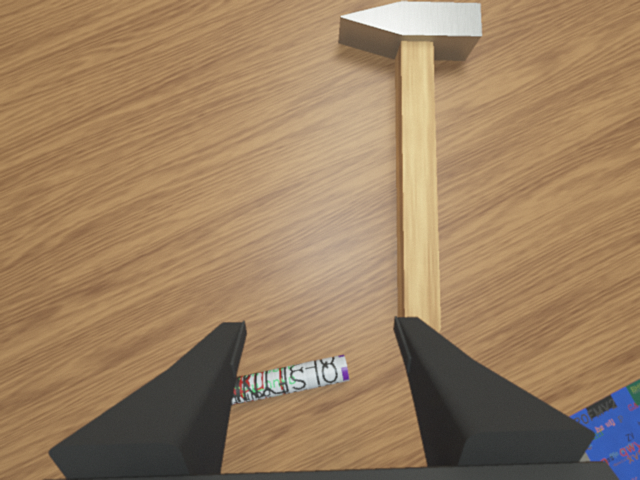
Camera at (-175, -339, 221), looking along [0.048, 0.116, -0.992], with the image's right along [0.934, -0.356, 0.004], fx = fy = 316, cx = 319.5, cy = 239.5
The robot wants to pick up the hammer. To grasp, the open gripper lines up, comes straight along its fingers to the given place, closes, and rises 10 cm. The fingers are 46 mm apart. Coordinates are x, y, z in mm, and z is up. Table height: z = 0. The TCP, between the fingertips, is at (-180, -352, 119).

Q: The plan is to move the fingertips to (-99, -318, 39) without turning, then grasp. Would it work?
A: No

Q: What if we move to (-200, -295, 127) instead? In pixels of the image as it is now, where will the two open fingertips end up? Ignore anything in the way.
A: (117, 174) and (267, 170)

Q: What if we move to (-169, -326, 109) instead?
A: (257, 242) and (386, 238)

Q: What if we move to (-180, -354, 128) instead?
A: (242, 340) and (404, 335)

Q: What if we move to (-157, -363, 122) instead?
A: (326, 336) and (478, 332)

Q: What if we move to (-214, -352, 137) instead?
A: (102, 386) and (286, 381)

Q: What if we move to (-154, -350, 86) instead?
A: (319, 287) and (428, 284)

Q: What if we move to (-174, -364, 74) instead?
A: (289, 332) and (391, 329)
